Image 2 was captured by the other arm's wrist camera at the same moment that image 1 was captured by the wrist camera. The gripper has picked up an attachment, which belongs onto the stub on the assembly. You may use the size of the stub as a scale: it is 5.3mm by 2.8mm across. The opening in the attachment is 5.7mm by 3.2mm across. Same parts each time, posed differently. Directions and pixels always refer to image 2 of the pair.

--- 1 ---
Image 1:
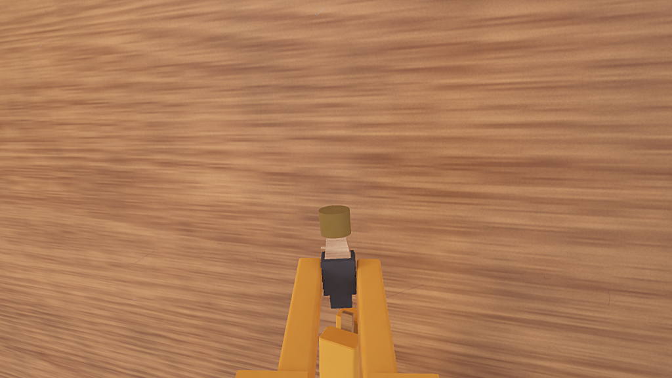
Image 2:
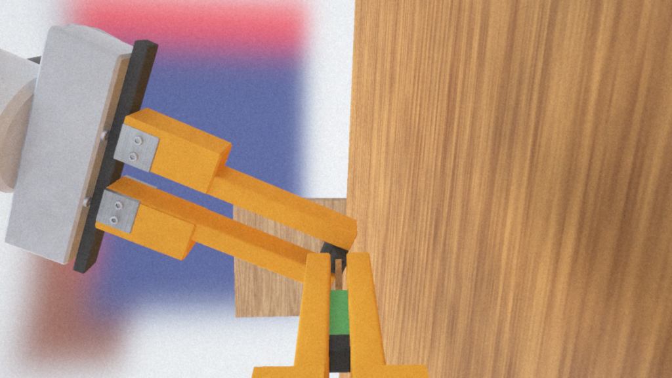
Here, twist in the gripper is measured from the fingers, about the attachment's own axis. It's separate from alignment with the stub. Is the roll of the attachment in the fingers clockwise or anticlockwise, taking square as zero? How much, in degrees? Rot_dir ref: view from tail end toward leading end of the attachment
0 degrees
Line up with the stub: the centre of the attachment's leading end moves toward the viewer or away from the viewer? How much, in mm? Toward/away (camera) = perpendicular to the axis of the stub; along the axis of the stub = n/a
3.0 mm toward
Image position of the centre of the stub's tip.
(338, 263)
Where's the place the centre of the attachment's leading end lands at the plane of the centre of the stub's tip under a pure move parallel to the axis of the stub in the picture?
(338, 269)

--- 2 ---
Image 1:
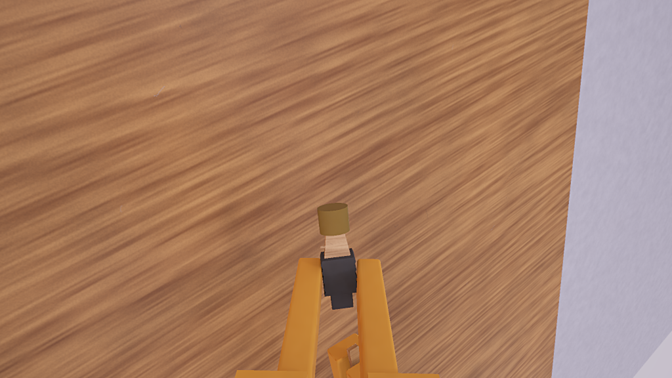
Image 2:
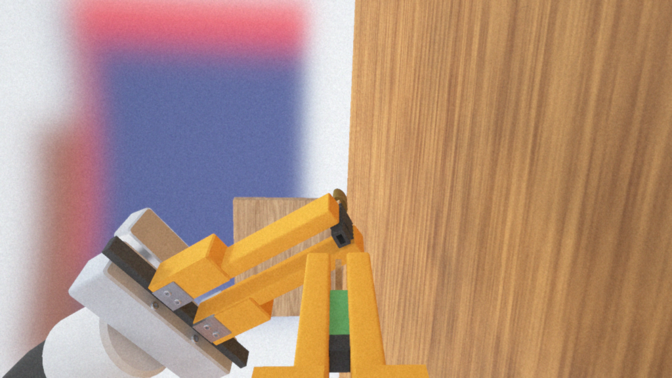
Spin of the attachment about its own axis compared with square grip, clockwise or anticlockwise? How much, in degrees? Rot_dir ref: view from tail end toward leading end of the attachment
6 degrees anticlockwise
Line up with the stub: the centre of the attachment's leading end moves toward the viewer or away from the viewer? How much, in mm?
0.0 mm
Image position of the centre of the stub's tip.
(338, 263)
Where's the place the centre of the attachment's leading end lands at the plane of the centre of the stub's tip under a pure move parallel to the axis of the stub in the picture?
(341, 263)
